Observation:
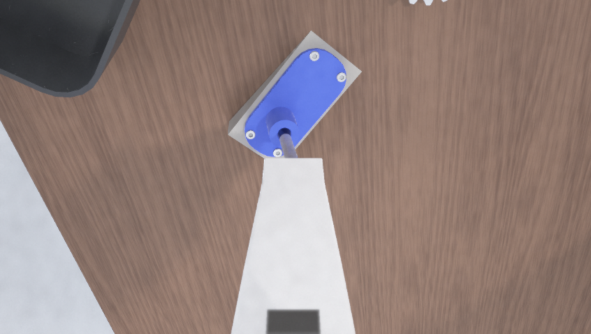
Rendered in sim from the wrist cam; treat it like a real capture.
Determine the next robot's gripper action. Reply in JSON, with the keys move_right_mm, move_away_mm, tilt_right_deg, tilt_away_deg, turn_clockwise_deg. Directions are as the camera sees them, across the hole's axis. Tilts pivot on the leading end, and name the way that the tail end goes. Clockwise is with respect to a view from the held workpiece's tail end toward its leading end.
{"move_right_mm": 0.3, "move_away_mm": 0.1, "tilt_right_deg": 0, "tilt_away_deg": 0, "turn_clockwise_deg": 0}
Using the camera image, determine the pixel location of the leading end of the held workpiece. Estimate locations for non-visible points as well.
(285, 138)
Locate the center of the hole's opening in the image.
(284, 134)
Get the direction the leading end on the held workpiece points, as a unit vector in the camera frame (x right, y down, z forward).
[-0.14, -0.45, 0.88]
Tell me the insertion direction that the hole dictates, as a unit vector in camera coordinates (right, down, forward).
[-0.14, -0.45, 0.88]
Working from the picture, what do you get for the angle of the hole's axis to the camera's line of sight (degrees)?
24.8°
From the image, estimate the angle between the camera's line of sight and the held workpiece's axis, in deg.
25.3°
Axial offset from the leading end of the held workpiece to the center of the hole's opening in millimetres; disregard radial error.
5.3 mm
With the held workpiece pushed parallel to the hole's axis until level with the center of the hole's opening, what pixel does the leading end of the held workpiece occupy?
(283, 134)
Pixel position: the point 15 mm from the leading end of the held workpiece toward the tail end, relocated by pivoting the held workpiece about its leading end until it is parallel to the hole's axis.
(289, 153)
